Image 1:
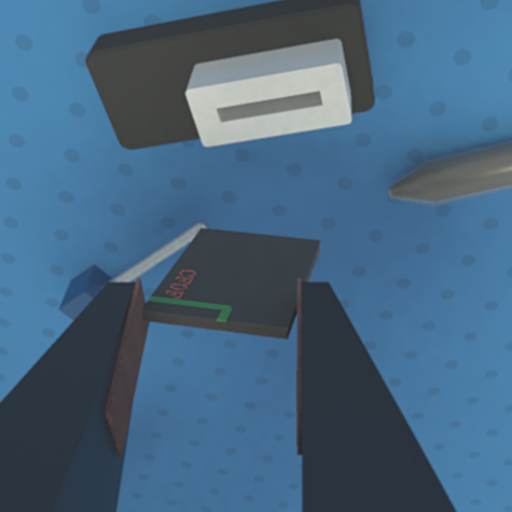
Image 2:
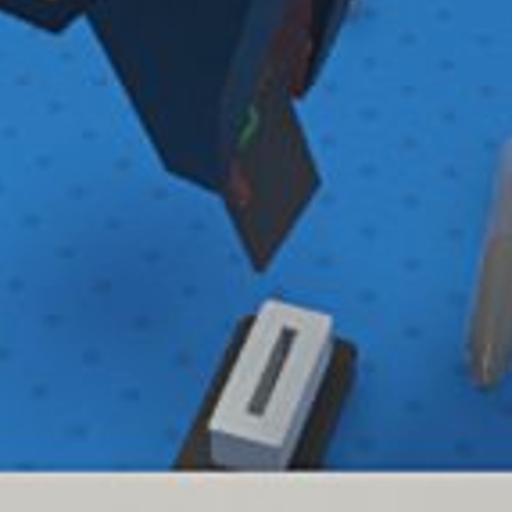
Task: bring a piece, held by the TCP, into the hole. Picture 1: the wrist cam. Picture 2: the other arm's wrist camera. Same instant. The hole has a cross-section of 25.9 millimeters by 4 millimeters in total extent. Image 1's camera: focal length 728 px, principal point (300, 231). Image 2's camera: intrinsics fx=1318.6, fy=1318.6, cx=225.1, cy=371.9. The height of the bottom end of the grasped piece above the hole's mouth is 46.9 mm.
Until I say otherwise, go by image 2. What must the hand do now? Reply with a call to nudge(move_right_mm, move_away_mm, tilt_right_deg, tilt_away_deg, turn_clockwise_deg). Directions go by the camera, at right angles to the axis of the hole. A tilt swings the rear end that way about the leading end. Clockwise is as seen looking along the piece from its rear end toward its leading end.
nudge(-3.4, 0.6, 16, 1, -12)
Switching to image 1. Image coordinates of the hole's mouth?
(269, 106)
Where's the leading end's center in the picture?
(260, 238)
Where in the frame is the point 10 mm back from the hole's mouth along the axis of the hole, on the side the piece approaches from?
(266, 127)
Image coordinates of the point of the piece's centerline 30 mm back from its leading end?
(216, 318)
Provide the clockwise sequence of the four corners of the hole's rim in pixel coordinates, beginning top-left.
(216, 108), (320, 90), (323, 105), (220, 122)
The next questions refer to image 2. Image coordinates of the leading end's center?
(289, 227)
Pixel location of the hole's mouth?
(272, 370)
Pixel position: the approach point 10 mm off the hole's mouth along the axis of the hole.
(272, 342)
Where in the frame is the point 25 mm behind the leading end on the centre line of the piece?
(252, 137)
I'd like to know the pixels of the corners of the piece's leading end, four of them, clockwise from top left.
(314, 182), (323, 184), (263, 274), (254, 272)
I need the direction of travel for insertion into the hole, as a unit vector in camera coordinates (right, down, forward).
[0.03, 0.60, 0.80]
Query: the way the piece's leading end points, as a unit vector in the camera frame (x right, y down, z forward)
[0.30, 0.57, 0.77]
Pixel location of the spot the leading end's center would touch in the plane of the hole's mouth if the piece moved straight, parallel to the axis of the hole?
(287, 372)
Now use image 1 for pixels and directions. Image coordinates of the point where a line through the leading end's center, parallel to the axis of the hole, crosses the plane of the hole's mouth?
(274, 118)
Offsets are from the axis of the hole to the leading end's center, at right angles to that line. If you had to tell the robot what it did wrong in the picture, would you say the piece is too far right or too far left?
I'd say it's too far right.
